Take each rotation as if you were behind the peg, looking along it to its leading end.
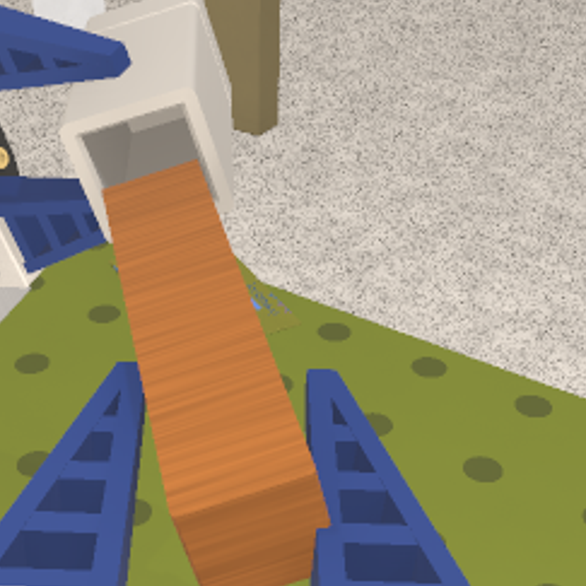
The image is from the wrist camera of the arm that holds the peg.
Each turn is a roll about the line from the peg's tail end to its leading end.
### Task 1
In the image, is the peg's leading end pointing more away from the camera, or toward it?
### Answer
Away

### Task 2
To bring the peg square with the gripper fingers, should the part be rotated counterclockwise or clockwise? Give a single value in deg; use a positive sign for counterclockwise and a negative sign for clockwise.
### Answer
-16
